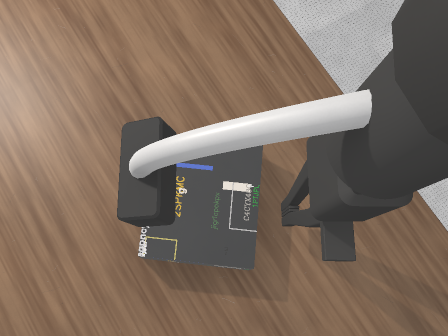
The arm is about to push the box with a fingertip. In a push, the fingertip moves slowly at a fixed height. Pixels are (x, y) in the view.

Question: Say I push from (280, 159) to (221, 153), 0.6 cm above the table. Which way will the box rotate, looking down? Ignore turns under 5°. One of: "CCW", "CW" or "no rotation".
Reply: CCW

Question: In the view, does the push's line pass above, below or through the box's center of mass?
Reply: Above it

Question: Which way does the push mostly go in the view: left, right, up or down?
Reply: left
